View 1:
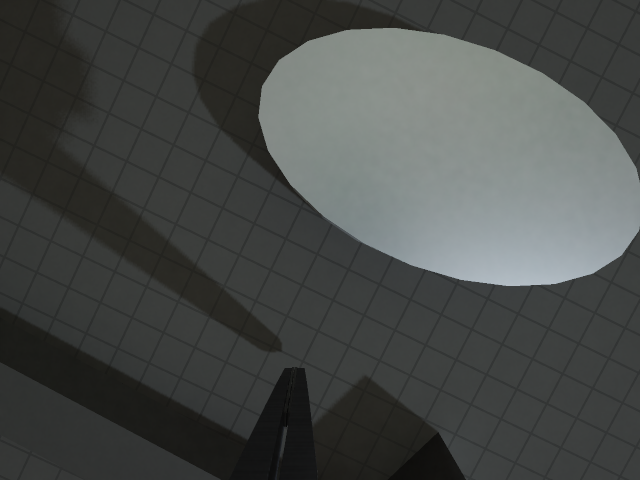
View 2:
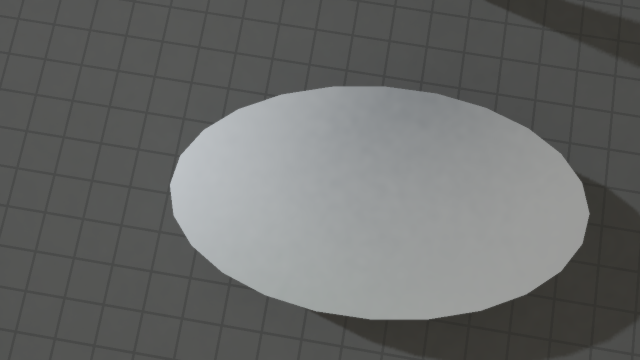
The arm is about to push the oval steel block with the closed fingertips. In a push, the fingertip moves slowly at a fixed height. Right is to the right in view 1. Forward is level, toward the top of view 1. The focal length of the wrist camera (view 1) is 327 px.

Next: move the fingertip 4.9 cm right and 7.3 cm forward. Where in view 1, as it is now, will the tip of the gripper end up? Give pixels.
[415, 197]

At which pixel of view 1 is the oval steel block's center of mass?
[439, 166]

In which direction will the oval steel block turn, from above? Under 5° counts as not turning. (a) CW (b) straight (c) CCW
b
